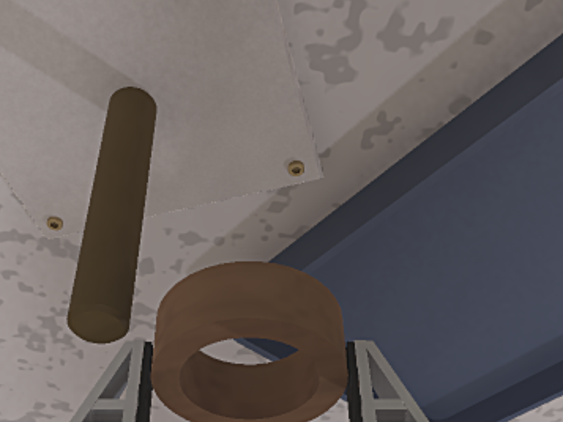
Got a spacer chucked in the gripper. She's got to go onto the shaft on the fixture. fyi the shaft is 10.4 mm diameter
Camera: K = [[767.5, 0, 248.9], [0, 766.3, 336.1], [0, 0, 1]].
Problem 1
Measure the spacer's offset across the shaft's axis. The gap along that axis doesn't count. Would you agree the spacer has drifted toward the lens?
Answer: Yes
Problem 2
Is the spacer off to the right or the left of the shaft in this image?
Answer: The right
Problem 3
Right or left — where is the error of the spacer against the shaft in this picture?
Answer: Right
